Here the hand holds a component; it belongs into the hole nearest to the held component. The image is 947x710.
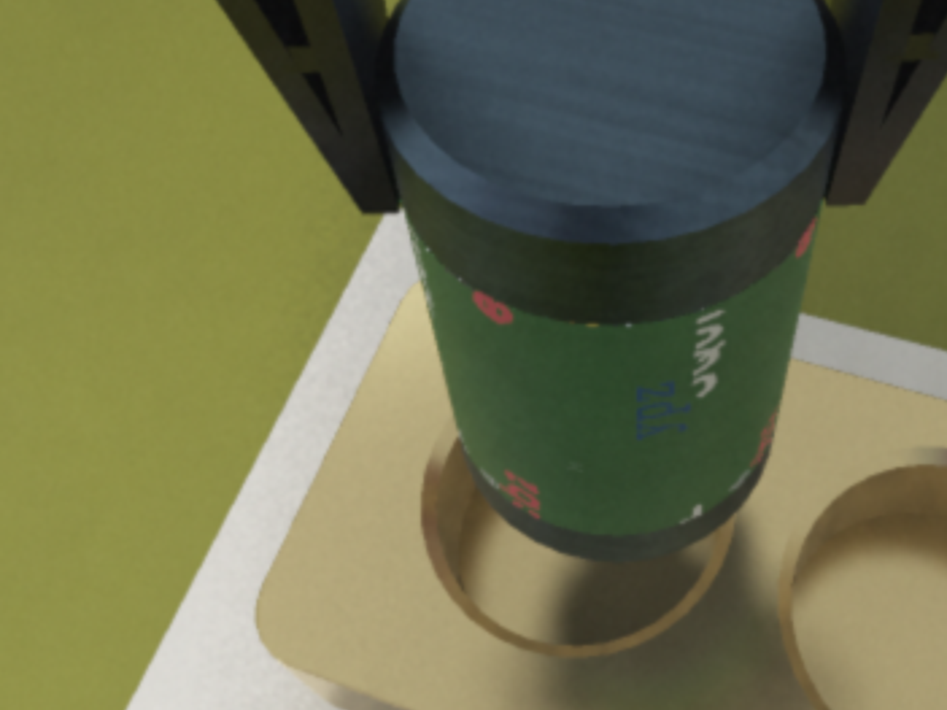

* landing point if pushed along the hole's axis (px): [626, 492]

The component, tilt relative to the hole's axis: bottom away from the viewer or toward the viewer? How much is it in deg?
3° toward

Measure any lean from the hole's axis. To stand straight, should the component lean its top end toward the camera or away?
toward
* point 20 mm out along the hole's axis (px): [565, 438]
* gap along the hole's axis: 28 mm
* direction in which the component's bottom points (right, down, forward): [0.03, 0.62, 0.78]
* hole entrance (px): [577, 491]

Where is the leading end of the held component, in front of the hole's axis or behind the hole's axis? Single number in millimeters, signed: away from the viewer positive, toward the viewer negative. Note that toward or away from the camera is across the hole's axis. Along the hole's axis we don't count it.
-2

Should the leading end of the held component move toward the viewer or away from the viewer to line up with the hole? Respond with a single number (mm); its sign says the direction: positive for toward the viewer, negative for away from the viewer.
-2

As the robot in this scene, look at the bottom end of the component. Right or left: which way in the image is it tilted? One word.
left

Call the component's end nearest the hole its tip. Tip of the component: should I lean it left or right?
Right.
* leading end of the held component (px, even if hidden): [616, 415]
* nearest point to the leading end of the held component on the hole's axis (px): [560, 414]
